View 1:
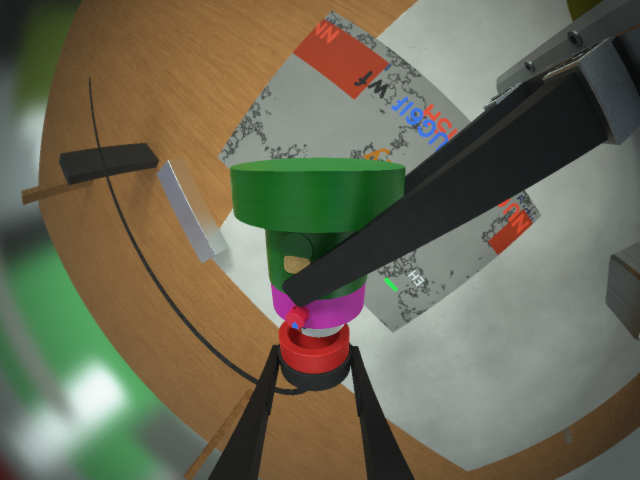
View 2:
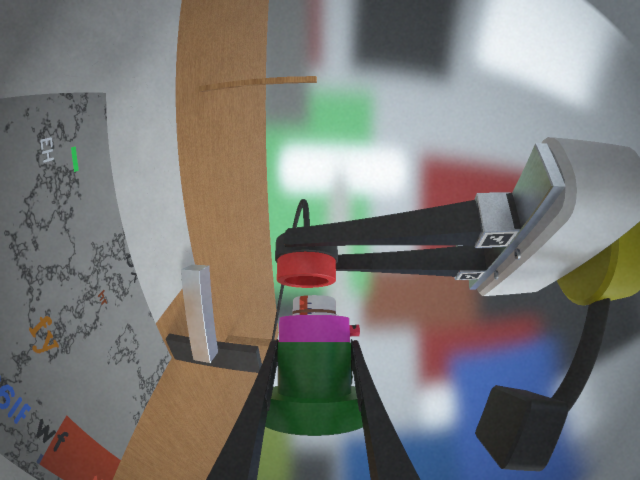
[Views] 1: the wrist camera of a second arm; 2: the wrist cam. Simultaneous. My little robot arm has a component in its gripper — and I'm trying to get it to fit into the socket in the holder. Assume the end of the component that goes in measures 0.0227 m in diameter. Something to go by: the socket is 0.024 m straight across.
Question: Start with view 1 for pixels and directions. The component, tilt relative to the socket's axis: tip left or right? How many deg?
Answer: 1 degree left
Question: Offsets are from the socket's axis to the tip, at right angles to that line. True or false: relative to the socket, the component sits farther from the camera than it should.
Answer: False
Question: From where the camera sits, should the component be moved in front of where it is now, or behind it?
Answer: behind
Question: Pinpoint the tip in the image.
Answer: [318, 320]
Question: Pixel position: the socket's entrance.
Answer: [313, 330]
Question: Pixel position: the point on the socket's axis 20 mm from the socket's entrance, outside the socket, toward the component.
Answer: [312, 294]
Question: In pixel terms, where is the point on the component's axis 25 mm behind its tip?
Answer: [318, 267]
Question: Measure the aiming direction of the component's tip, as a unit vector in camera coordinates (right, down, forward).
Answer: [0.00, 0.93, 0.36]
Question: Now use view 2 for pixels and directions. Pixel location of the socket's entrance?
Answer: [306, 281]
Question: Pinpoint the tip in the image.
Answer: [314, 299]
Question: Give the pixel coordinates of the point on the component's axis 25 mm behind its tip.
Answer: [314, 346]
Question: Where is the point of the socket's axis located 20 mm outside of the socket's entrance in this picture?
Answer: [306, 317]
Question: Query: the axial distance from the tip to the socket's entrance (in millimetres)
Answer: 10.7
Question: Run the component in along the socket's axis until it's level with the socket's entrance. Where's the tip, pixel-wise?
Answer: [314, 279]
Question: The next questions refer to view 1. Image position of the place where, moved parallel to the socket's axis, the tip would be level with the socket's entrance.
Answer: [319, 338]
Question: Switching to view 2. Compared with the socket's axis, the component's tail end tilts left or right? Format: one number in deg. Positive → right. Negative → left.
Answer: 0
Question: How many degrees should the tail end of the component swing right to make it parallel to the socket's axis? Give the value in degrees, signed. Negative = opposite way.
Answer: 0
